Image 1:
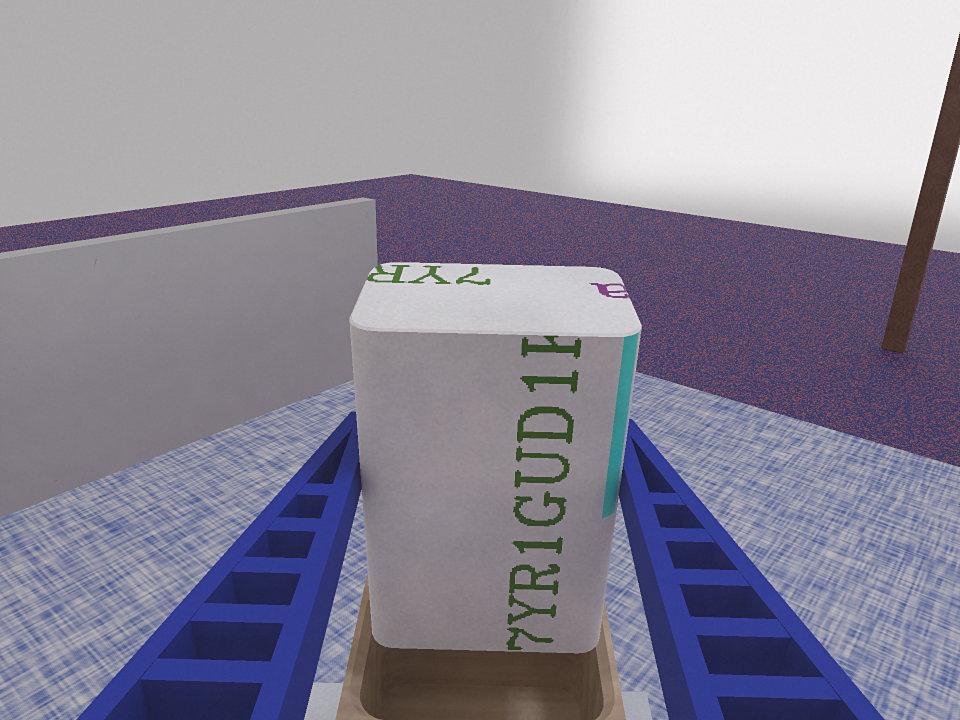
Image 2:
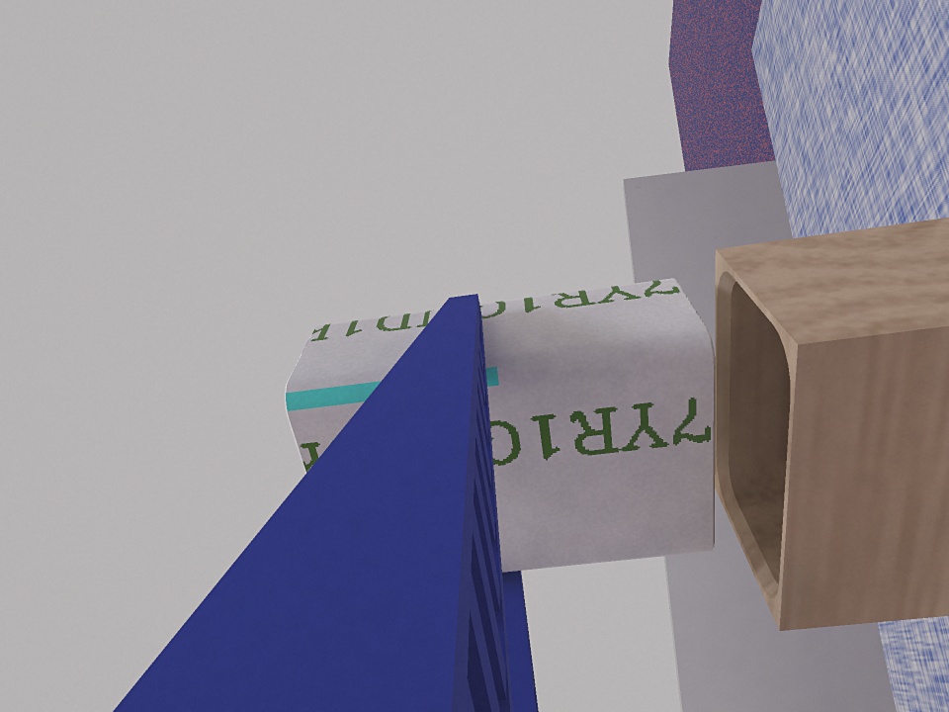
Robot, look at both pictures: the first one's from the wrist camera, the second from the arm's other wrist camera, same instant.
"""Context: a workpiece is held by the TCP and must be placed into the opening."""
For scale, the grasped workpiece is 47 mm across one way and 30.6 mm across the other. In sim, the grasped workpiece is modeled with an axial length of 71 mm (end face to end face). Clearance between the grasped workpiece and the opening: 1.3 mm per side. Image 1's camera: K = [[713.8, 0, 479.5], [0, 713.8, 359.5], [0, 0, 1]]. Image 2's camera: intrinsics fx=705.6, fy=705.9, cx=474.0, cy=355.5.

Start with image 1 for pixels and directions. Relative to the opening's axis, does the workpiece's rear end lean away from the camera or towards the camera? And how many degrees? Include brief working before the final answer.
If it were straight, the workpiece would be seen about 44° from end-on
It's seen about 44° from end-on
Its rear end leans 44 - 44 = 0°
=> 0°

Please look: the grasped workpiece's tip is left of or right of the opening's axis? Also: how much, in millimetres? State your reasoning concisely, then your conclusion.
Tip at (486, 594), opening at (482, 646)
Gap along the axis ≈ 7.6 mm
Pushed straight in, it lands at (485, 619)
Its miss has a component of 1.8 px right
Scale that way ≈ 4.54 px/mm
Offset = 1.8 / 4.54 = 0.4 mm
=> right, 0.4 mm

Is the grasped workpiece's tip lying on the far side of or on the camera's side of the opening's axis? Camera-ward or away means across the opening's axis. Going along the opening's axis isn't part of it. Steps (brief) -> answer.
Image 1: tip at (486, 594), opening at (482, 646)
Image 2: tip at (692, 413), opening at (746, 432)
Let g be the gap along the axis, d the offset away from image 1's camera, and s the offset to the right in image 1
s ≈ 0.4 mm
In image 1 it looks 10.6 mm out along the axis: 0.65 g + 0.76 d = 10.6
In image 2 it looks 8.9 mm out along the axis: 0.97 g + 0.21 d - 0.15 s = 8.9
Solving: g = 7.6 mm, d = 7.4 mm
=> far side

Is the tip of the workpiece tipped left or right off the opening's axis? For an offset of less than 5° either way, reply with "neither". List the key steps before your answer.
Tip at (486, 594)
50 mm back along its center line: (492, 398)
If it were straight, that would be at (492, 398)
The difference has a component of 0.0 px left
At about 5.33 px/mm, that's 0.0 / 5.33 = 0.0 mm
Its rear end leans asin(0.0 / 50) = 0° that way
=> neither
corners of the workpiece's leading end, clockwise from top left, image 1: (388, 543), (585, 548), (602, 655), (368, 648)
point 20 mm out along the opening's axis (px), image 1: (484, 577)
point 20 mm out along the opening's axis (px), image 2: (634, 445)
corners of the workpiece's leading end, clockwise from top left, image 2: (671, 270), (716, 339), (715, 562), (676, 464)
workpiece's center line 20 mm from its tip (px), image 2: (588, 425)
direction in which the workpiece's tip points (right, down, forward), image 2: [0.99, -0.13, -0.09]
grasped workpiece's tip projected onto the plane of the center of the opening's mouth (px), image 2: (733, 408)

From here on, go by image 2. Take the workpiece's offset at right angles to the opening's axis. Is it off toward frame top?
Yes

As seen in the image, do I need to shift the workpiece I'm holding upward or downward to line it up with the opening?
downward

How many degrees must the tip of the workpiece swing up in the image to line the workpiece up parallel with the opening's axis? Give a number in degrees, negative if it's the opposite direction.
0
